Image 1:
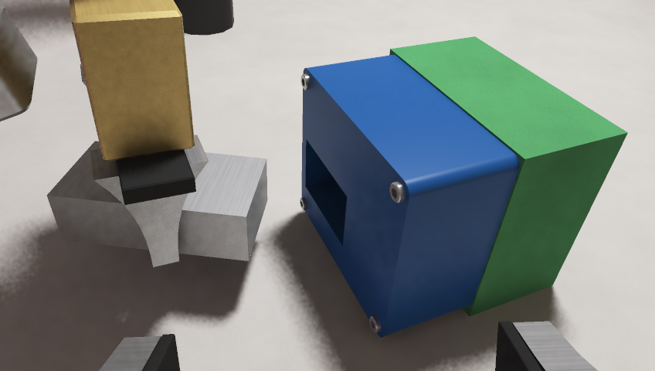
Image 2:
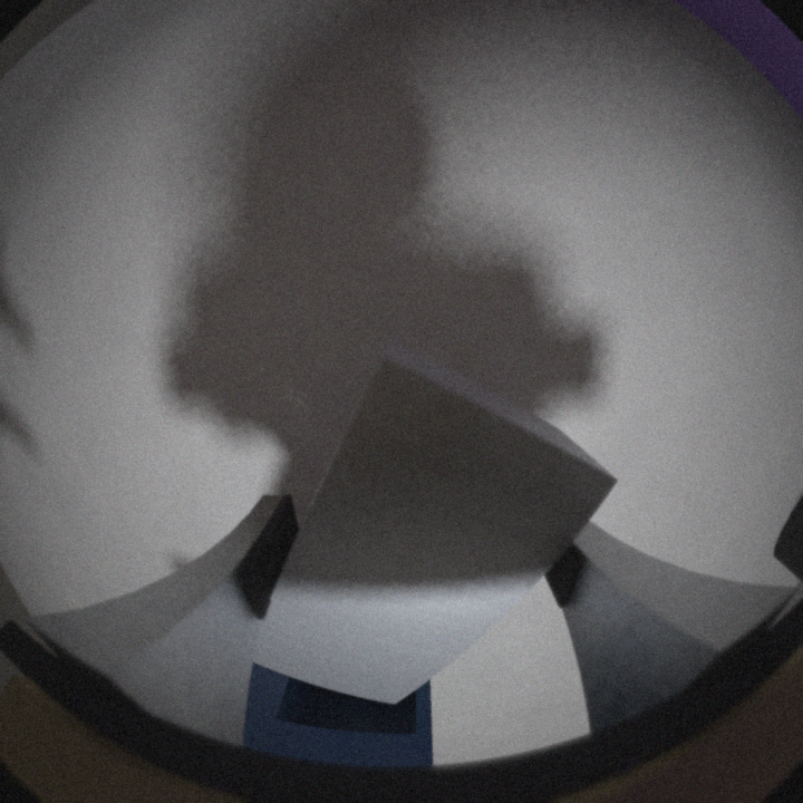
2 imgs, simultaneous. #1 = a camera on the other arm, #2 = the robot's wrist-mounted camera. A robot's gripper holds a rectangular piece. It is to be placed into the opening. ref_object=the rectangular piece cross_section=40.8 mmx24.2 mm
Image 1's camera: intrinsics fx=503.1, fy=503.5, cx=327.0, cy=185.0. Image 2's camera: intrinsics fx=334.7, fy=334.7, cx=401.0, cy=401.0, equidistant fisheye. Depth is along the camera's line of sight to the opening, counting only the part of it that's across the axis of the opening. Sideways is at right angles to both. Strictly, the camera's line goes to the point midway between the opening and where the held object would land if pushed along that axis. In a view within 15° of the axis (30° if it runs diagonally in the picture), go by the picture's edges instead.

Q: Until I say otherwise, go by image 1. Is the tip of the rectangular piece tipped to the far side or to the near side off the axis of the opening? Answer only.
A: Near side
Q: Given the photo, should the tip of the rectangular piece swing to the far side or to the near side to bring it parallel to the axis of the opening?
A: Far side
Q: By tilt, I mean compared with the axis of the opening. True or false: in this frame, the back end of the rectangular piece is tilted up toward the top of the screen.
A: True
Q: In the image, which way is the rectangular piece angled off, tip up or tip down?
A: Tip down
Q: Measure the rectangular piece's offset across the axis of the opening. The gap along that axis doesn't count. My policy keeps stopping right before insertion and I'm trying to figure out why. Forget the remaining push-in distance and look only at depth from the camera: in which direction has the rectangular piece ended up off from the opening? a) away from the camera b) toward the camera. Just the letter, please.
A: b
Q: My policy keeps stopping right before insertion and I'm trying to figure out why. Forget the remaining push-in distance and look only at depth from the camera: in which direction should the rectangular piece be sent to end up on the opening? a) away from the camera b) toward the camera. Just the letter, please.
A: a
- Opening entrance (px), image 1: (323, 190)
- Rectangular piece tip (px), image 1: (258, 207)
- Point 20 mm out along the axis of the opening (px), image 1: (282, 200)
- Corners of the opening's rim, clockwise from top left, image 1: (306, 138), (347, 196), (342, 246), (305, 186)
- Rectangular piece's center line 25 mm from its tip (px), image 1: (201, 201)
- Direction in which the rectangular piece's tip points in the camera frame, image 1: [0.99, 0.10, -0.04]
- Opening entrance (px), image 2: (348, 695)
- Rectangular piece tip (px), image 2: (328, 651)
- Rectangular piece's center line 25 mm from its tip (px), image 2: (363, 606)
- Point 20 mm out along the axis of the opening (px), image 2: (339, 669)
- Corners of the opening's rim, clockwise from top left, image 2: (295, 657), (416, 665), (416, 733), (276, 719)
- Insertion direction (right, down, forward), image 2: [0.04, 0.97, 0.25]
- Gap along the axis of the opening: 31.6 mm
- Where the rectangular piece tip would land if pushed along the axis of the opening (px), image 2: (345, 696)
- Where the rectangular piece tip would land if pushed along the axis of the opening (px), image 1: (324, 191)
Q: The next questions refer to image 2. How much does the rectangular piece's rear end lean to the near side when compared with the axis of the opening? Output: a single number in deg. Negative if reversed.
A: 14
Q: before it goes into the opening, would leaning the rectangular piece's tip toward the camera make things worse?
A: no
